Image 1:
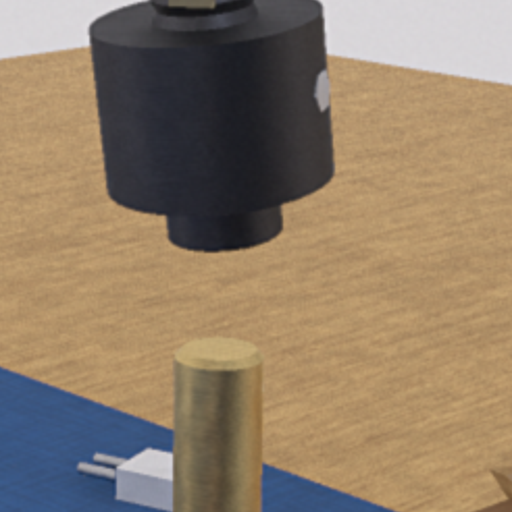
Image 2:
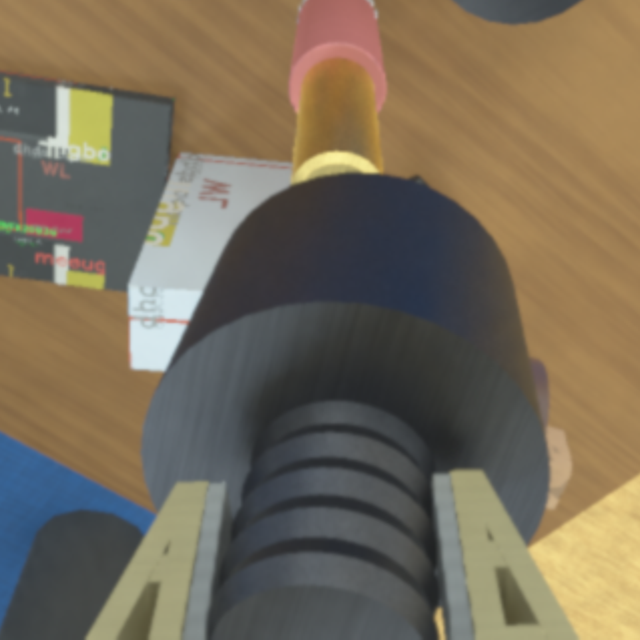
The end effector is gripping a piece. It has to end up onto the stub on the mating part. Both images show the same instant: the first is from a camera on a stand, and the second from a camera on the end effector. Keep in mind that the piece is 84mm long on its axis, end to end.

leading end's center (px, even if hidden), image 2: [367, 271]
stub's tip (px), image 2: [337, 198]
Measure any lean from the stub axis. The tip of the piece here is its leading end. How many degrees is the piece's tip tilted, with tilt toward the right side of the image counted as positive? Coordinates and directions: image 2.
5°
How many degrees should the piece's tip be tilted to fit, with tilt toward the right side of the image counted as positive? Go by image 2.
-5°
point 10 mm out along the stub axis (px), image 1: [220, 311]
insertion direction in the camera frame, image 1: [-0.01, 0.96, 0.28]
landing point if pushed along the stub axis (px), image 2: [363, 199]
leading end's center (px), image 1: [225, 232]
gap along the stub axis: 29 mm
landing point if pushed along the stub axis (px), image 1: [223, 341]
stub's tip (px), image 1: [219, 348]
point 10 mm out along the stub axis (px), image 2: [337, 220]
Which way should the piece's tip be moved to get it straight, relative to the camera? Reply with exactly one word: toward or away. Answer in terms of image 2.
toward
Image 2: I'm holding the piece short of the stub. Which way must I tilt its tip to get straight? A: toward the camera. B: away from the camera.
A
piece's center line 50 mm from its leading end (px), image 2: [346, 443]
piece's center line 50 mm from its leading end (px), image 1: [207, 43]
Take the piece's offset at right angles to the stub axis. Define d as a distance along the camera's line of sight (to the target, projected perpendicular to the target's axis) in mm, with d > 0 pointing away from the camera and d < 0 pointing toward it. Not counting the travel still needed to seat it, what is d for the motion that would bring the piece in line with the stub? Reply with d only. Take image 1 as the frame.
-6
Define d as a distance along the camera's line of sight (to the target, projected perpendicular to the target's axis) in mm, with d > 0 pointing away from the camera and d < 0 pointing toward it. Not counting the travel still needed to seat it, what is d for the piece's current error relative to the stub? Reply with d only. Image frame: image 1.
6
